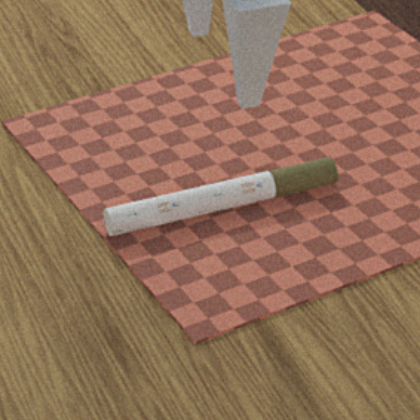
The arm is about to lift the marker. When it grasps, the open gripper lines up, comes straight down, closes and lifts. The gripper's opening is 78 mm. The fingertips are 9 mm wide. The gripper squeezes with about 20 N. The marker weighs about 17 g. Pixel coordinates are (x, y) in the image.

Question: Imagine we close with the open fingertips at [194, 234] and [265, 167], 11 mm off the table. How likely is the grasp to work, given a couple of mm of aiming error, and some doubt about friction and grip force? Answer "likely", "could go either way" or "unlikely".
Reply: unlikely
